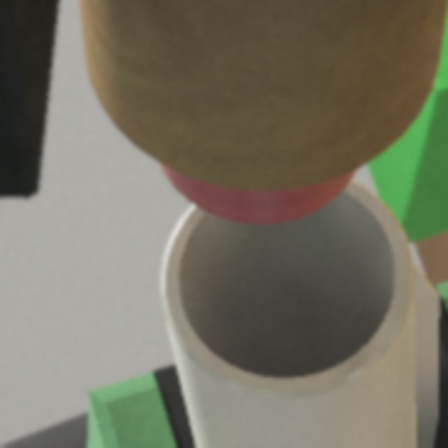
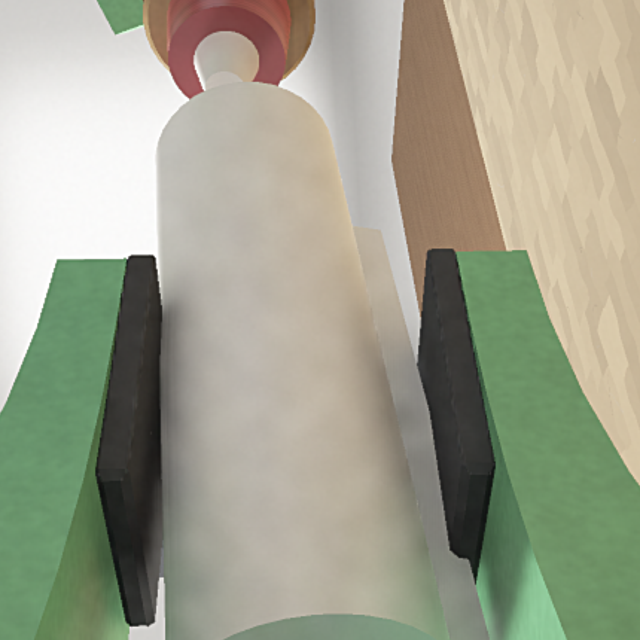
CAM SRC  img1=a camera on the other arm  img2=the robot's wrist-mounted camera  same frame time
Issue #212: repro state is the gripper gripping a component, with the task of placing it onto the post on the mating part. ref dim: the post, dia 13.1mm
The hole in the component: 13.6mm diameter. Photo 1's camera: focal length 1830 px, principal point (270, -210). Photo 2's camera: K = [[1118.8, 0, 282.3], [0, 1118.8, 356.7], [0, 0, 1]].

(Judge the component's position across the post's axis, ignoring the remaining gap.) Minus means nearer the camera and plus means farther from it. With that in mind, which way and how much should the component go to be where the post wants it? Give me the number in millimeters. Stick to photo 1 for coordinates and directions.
-1 mm

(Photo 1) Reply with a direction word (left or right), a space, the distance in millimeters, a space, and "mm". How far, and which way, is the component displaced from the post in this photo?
right 2 mm

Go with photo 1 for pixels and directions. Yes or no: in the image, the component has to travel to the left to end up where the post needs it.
Yes

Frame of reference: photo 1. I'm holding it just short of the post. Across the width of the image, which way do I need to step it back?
To the left.

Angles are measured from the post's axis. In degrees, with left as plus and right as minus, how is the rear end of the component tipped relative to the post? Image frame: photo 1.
-5°

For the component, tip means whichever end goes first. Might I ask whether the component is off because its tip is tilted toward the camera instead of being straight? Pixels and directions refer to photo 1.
Yes
